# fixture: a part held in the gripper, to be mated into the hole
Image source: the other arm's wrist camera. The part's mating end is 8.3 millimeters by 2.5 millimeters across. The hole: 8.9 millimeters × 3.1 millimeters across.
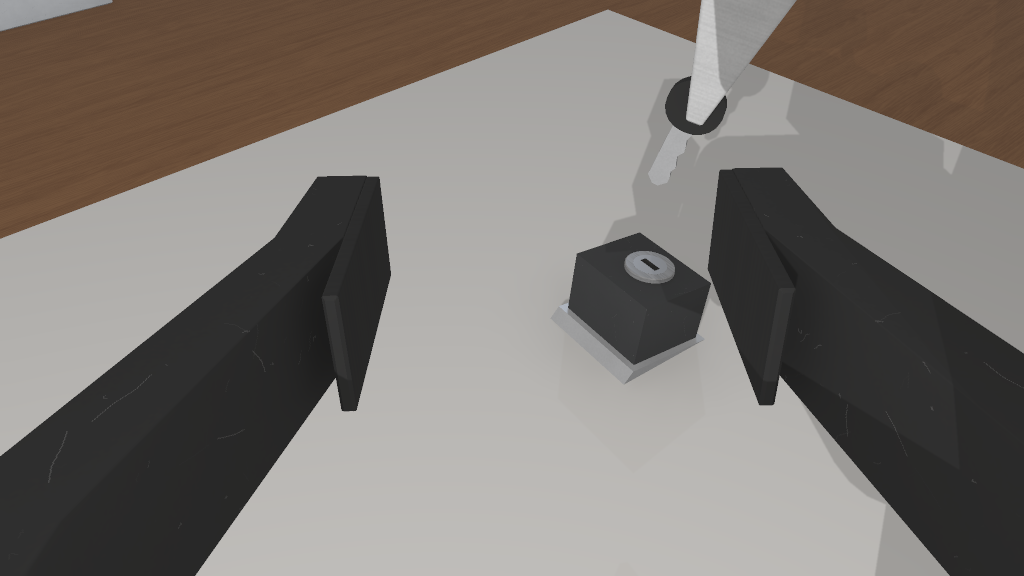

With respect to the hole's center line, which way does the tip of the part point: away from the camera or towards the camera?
Away
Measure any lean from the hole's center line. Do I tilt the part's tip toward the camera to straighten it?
Yes.
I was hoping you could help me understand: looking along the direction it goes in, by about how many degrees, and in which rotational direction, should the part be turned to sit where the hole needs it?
35° clockwise
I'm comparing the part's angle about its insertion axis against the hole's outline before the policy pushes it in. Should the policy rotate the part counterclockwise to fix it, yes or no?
No.
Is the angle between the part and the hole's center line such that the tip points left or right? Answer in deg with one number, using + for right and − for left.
-13
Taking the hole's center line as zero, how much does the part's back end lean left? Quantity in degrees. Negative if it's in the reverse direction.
-13
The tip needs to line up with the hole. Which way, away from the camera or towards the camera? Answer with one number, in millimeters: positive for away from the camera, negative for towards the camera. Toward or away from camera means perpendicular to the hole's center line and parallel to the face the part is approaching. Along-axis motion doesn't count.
4
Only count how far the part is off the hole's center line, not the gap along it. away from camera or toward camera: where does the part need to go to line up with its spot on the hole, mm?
away from camera, 4 mm
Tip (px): (655, 182)
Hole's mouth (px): (650, 264)
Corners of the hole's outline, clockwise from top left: (640, 260), (645, 258), (660, 268), (654, 270)
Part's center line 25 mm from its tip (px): (682, 131)
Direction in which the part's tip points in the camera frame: [-0.27, 0.65, 0.71]
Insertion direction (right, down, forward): [-0.09, 0.80, 0.59]
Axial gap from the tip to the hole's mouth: 40 mm
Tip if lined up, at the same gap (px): (669, 180)
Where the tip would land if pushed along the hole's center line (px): (637, 266)
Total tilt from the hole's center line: 15°
